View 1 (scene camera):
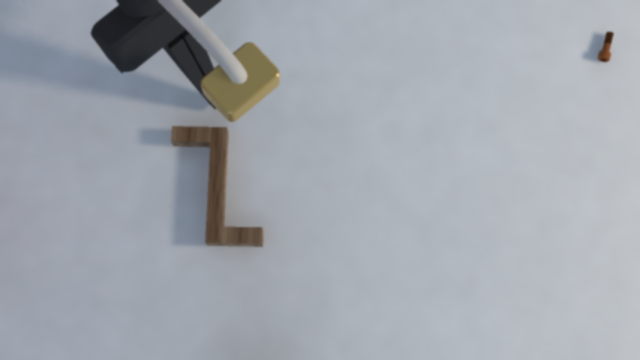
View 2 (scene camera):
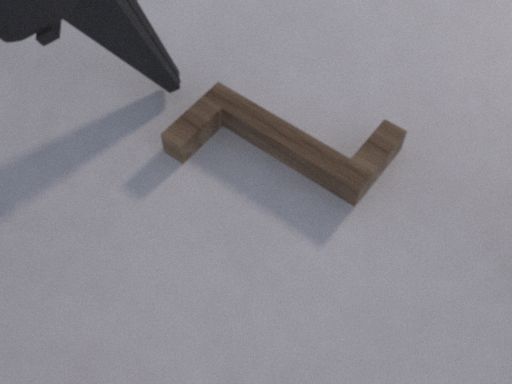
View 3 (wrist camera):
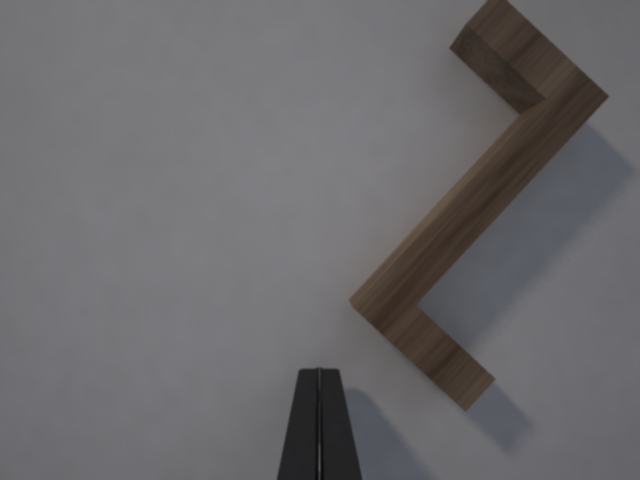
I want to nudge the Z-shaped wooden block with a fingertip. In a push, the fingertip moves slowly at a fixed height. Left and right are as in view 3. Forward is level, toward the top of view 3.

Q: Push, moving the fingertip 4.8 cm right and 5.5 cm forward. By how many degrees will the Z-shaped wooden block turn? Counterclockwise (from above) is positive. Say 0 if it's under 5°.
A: 0

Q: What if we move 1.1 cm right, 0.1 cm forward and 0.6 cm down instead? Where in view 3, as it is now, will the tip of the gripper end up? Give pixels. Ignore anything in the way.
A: (346, 365)

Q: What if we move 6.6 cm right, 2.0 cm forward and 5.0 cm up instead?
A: (580, 363)
